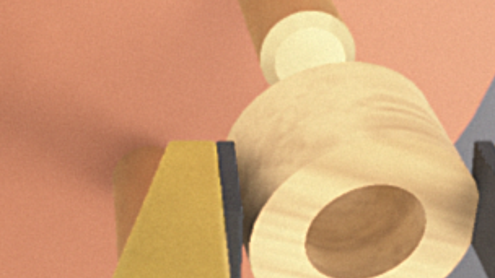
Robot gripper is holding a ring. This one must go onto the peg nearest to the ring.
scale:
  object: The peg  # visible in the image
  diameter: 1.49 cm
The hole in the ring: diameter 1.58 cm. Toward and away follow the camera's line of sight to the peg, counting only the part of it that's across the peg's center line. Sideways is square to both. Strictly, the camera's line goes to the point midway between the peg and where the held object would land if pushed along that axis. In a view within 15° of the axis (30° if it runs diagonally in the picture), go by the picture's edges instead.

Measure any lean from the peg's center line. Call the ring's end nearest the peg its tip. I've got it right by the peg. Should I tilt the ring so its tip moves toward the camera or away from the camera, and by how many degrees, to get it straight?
Tip away from the camera, 14°
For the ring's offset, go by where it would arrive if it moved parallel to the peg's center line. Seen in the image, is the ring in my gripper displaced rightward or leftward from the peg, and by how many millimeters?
Leftward, 3 mm
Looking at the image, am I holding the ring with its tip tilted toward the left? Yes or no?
Yes
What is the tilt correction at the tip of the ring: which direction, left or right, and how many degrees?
Right, 2°
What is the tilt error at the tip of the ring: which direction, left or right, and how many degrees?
Left, 2°
